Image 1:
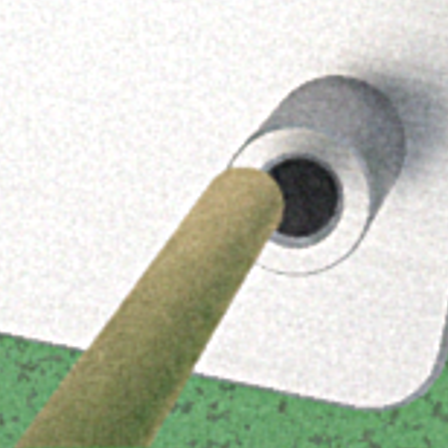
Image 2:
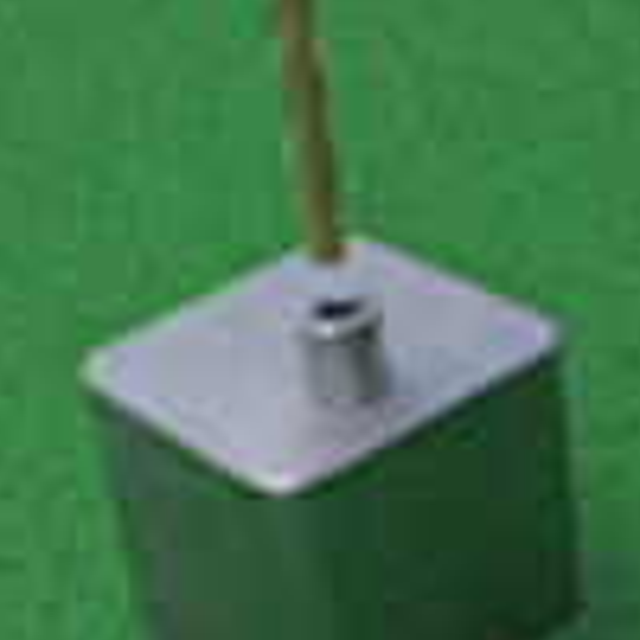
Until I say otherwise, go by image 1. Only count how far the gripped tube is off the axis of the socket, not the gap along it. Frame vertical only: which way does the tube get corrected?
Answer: Toward the bottom

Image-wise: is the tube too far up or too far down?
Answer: Too far up

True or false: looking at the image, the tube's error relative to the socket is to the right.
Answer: False

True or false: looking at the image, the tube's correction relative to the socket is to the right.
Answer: True

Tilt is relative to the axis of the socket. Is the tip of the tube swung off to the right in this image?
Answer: No.

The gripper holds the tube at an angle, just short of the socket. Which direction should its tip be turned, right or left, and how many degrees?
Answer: Right, 2 degrees

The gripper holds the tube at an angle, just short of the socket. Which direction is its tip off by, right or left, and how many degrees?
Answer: Left, 2 degrees
